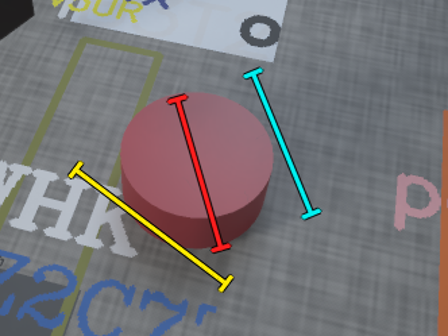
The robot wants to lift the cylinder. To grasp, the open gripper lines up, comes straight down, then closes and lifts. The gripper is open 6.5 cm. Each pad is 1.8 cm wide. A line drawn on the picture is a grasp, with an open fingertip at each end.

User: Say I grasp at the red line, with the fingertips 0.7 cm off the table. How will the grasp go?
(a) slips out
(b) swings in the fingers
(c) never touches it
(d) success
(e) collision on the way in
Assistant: d
